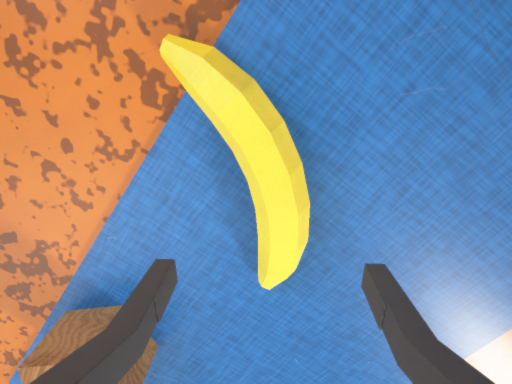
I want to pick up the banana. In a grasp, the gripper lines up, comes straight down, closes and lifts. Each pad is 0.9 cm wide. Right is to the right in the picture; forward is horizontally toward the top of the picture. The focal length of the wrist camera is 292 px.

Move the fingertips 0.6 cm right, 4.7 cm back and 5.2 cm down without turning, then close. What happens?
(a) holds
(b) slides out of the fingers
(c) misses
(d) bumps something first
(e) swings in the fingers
b
